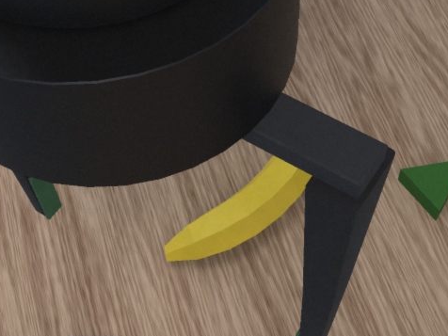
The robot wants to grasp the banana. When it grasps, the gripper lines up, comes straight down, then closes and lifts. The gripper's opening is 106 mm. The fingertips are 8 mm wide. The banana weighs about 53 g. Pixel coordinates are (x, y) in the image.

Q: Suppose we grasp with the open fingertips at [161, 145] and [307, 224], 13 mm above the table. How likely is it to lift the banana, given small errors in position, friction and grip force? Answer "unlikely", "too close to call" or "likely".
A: too close to call
